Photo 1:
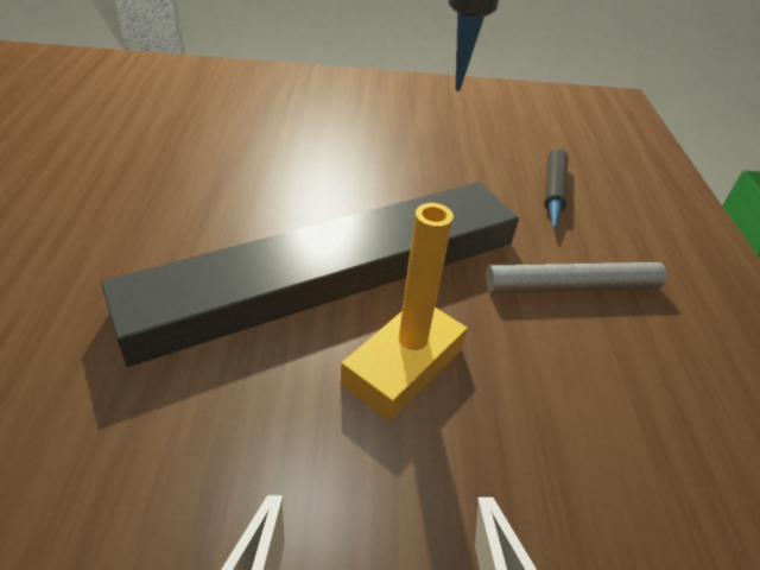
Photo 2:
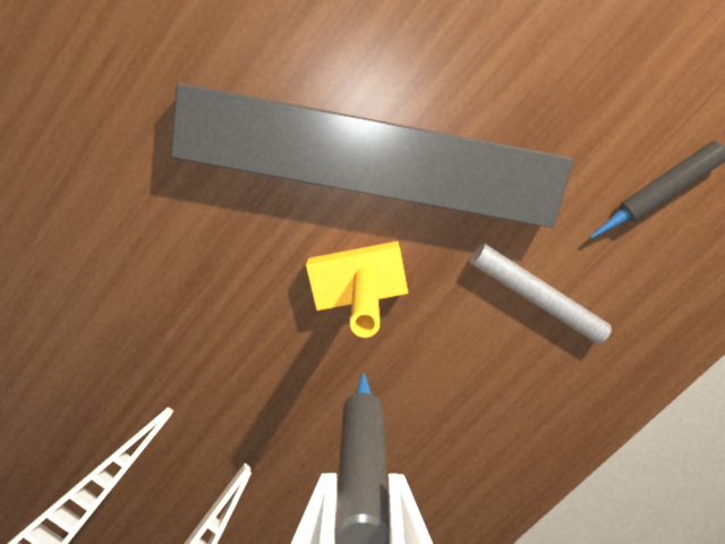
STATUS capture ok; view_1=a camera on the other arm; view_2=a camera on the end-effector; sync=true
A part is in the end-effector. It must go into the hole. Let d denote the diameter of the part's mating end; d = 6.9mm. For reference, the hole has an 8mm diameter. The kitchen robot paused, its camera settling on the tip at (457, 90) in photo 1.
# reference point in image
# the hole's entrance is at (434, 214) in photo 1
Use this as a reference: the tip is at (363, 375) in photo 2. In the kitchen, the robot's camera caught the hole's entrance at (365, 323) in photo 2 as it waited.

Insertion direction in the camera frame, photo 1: [-0.07, 0.72, 0.69]
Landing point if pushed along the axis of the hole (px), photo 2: (363, 326)
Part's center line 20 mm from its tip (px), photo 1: (471, 10)
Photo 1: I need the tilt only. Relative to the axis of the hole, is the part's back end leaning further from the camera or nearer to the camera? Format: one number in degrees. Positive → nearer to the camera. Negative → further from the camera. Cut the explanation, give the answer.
0.1
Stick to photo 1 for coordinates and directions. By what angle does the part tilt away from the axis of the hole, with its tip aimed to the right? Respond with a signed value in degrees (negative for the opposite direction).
-0.1
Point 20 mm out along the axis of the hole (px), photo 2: (364, 344)
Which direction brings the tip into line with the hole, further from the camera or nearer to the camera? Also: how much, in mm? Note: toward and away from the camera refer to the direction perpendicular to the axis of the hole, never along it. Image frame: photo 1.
Further, 1.2 mm
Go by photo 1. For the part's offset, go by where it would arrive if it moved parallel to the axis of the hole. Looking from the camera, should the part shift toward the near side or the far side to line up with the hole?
Far side
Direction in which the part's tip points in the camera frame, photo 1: [-0.07, 0.72, 0.69]
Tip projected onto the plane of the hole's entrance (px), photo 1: (436, 216)
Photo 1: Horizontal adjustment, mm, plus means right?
-0.6 mm
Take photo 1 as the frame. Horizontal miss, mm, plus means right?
0.6 mm
